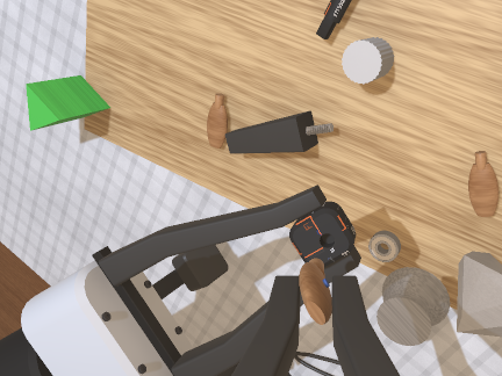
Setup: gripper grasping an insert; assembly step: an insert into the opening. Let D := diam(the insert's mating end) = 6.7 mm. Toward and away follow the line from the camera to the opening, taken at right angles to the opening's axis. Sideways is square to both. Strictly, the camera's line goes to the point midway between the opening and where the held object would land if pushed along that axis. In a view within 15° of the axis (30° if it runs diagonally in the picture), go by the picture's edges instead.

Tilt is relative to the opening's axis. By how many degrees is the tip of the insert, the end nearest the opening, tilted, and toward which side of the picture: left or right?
8° to the left

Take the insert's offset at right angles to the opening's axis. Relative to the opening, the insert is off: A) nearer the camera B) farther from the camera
B

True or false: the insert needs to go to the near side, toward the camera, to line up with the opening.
True

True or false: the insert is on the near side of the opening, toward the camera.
False
